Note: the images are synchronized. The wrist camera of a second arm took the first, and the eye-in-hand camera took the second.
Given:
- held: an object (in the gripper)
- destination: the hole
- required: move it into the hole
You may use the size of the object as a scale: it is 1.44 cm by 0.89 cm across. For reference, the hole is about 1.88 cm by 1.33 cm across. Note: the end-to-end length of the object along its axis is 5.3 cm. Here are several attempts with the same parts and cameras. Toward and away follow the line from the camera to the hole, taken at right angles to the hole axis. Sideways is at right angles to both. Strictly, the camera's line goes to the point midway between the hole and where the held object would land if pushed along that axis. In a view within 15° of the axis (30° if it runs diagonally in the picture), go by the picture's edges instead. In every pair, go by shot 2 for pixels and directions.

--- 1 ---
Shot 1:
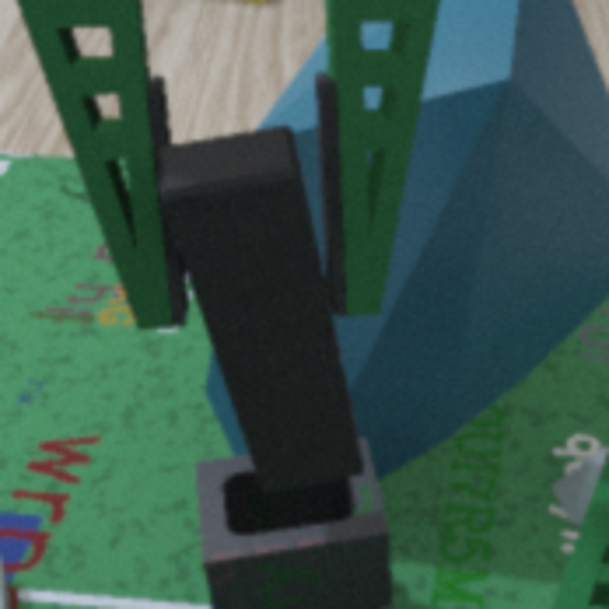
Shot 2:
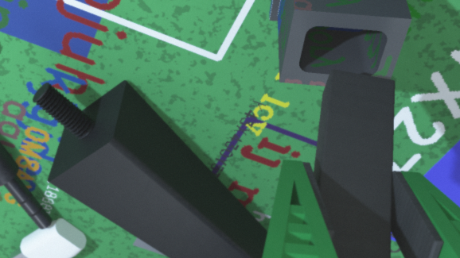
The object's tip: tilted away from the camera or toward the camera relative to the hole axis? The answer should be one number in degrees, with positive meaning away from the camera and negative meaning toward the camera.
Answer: -6
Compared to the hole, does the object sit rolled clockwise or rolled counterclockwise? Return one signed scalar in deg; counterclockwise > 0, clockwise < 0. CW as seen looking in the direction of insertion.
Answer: -2
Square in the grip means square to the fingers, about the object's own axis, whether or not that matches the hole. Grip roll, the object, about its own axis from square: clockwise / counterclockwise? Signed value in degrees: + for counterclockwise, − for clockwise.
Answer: +1
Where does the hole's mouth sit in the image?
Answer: x=342, y=52

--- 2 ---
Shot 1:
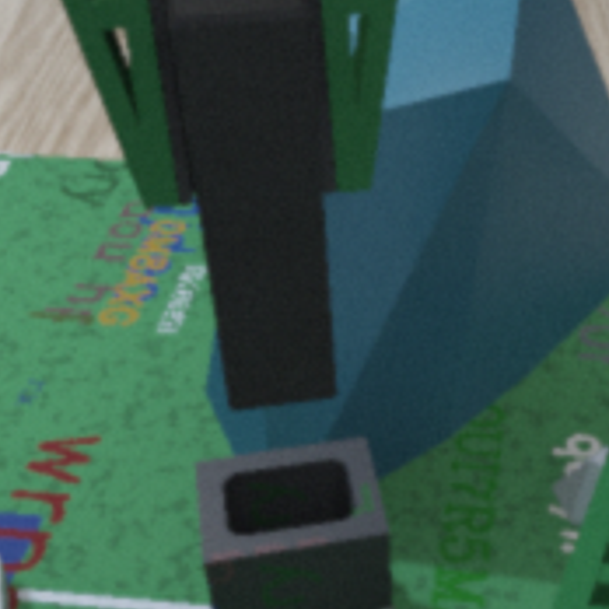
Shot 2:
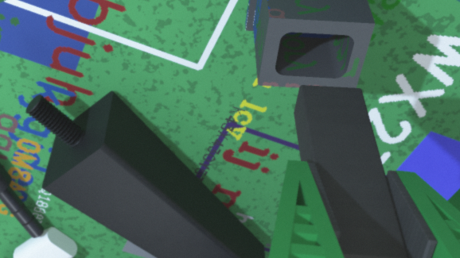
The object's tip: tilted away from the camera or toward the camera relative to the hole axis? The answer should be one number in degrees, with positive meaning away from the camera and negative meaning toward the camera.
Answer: 0
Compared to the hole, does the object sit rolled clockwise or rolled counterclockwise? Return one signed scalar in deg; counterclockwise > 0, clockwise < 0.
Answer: 0
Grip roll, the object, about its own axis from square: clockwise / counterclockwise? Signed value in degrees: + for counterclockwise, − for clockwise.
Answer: +2
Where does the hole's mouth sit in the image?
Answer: x=313, y=55

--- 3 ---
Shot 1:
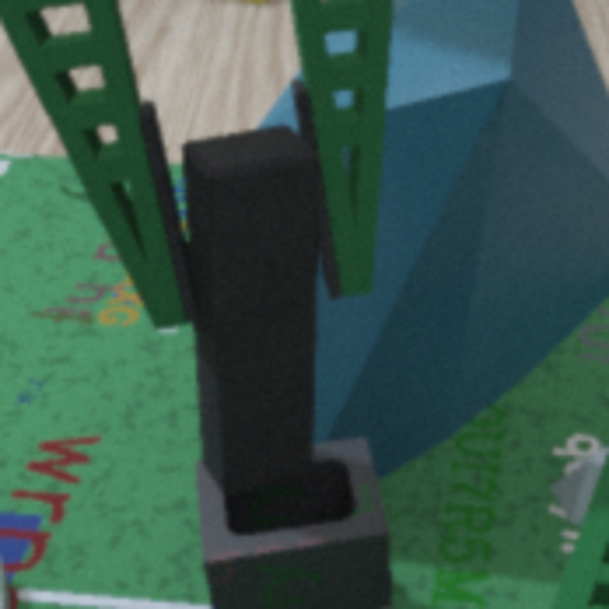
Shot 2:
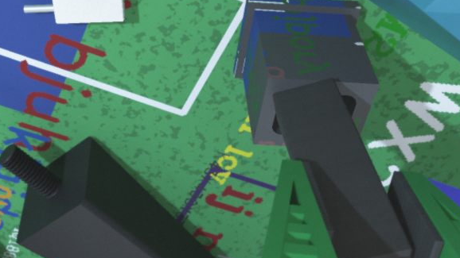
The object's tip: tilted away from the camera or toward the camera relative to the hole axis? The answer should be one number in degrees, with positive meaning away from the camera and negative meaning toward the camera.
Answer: -3
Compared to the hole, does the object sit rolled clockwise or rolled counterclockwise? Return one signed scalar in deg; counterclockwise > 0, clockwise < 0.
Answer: +19
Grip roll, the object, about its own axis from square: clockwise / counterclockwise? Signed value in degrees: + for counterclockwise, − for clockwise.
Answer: +19
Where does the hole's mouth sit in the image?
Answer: x=313, y=115

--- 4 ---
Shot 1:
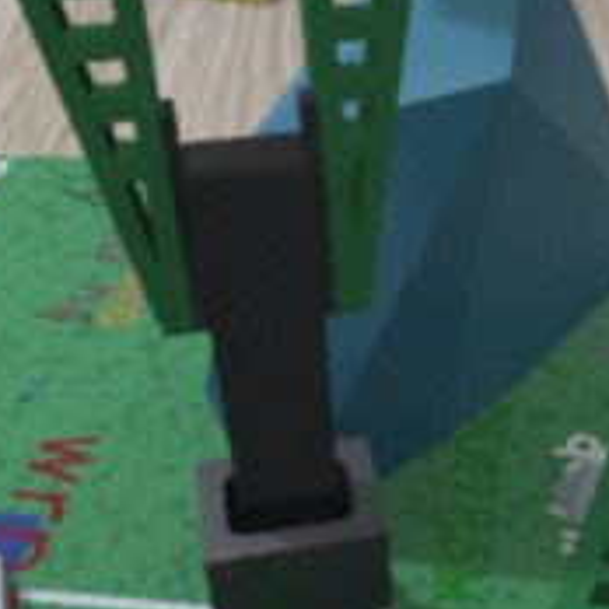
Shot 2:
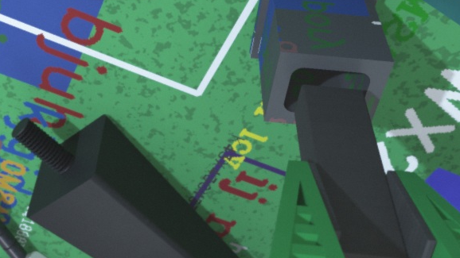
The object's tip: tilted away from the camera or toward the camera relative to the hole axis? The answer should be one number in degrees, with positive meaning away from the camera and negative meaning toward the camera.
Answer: 0
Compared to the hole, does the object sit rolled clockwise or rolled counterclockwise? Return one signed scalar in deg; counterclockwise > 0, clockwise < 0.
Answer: 0
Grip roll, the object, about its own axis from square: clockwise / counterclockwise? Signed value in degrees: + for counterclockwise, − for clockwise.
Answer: 0
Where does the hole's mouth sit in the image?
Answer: x=326, y=93
